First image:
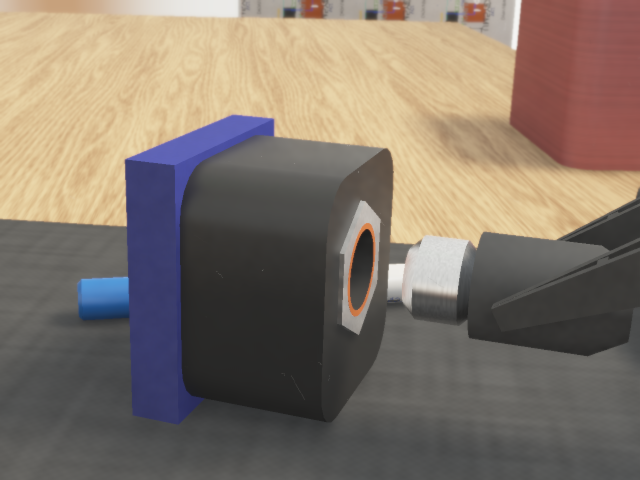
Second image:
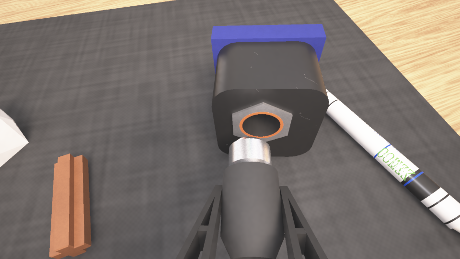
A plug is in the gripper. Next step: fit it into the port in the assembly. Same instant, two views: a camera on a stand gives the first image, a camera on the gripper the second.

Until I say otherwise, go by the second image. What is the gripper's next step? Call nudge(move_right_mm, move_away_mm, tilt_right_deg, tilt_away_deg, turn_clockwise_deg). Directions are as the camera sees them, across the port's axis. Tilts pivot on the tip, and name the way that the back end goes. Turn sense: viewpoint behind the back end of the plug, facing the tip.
nudge(5.4, 2.5, -1, 0, 0)
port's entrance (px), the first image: (361, 269)
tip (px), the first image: (408, 275)
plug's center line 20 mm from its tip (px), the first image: (507, 289)
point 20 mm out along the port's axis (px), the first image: (454, 283)
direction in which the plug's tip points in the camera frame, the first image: [-0.95, -0.12, 0.28]
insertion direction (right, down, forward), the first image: [-0.94, -0.13, 0.30]
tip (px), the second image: (249, 144)
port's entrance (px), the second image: (261, 126)
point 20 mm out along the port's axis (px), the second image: (262, 164)
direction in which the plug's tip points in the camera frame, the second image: [0.02, -0.80, 0.60]
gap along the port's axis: 11.5 mm
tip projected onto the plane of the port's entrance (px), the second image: (249, 123)
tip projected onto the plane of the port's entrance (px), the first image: (354, 267)
